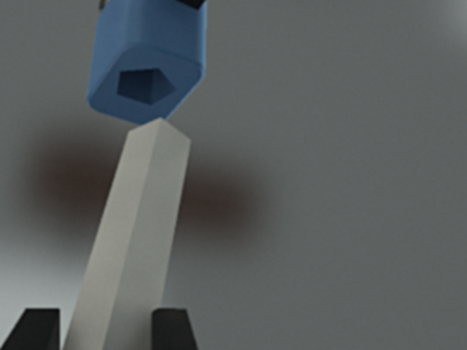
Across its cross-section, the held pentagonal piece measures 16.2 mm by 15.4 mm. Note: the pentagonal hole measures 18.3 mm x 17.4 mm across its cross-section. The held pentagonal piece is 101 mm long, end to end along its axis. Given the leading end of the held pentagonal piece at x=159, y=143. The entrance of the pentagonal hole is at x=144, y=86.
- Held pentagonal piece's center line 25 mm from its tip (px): x=143, y=210
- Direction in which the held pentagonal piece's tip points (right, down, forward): [0.17, -0.54, 0.83]
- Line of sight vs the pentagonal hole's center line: 52.4 degrees
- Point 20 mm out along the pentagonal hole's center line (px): x=140, y=143
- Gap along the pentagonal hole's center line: 26 mm
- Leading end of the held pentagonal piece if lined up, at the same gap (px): x=139, y=161
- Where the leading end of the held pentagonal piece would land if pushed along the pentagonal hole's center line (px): x=163, y=67
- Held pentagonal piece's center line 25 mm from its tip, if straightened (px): x=154, y=232
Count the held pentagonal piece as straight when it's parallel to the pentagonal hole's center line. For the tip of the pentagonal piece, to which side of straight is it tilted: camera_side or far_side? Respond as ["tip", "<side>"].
["tip", "far_side"]
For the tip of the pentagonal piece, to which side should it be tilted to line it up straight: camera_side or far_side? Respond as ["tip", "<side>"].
["tip", "camera_side"]
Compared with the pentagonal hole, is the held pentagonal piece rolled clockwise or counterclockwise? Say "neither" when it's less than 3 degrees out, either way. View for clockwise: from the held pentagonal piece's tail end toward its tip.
Counterclockwise
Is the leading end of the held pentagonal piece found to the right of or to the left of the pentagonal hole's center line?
Right
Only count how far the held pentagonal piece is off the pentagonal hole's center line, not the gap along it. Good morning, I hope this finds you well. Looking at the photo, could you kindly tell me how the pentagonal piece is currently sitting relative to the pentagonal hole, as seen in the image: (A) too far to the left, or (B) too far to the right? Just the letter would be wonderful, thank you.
B
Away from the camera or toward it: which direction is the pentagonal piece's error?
Toward the camera.
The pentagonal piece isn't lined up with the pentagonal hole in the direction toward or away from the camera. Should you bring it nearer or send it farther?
Farther
